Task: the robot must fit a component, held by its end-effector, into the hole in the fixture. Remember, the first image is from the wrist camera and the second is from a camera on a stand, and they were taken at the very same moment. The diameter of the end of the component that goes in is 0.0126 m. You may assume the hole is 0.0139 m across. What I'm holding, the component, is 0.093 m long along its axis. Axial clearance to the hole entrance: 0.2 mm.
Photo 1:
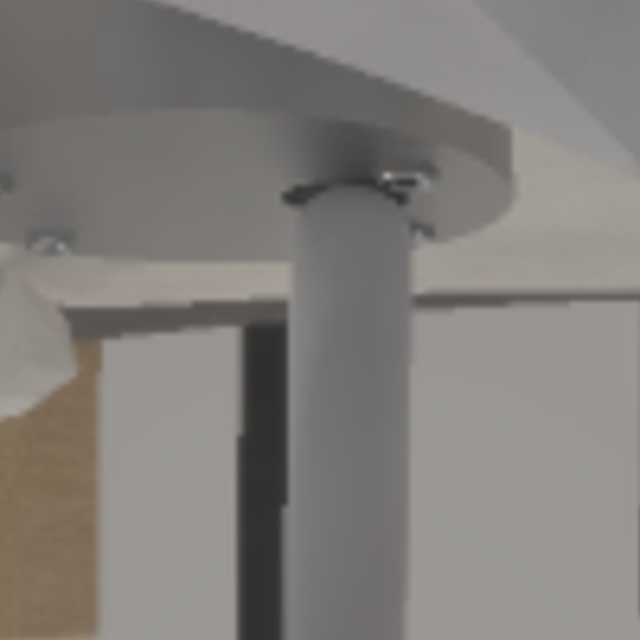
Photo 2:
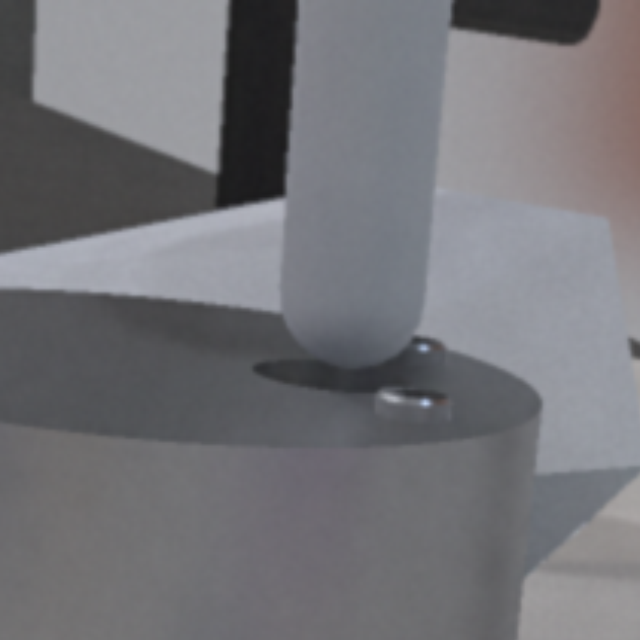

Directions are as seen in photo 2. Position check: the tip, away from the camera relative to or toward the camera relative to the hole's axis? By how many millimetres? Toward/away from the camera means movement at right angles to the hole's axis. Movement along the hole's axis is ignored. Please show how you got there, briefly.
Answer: Photo 2: tip at [346, 365], hole at [333, 376]
Photo 1: tip at [352, 187], hole at [345, 198]
Let g be the gap along the axis, d the offset away from photo 2's camera, and s the offset to the right in photo 2
s ≈ 1.1 mm
In photo 2 it looks 1.1 mm out along the axis: 0.98 g + 0.18 d = 1.1
In photo 1 it looks -1.2 mm out along the axis: 0.97 g - 0.25 d - 0.02 s = -1.2
Solving: g = 0.2 mm, d = 5.3 mm
So: 5.3 mm away
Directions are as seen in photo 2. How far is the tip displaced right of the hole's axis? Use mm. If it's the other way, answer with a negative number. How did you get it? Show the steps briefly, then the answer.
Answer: Tip at [346, 365], hole at [333, 376]
Gap along the axis ≈ 0.2 mm
Pushed straight in, it lands at [346, 367]
Its miss has a component of 12.5 px right
Scale that way ≈ 11.62 px/mm
Offset = 12.5 / 11.62 = 1.1 mm
So: +1.1
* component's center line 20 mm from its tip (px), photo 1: [349, 373]
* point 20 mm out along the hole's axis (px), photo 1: [342, 378]
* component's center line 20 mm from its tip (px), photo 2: [365, 136]
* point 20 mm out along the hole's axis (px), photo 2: [351, 141]
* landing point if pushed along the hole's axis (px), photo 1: [352, 186]
